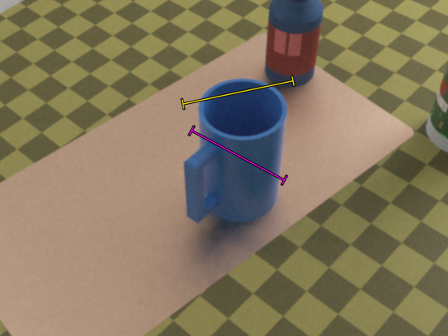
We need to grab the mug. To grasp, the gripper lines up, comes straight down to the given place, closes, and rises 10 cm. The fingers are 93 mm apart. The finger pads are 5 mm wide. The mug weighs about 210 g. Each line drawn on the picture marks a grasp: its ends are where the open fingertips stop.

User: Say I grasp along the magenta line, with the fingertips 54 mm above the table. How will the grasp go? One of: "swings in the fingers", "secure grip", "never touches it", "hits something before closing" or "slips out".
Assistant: secure grip
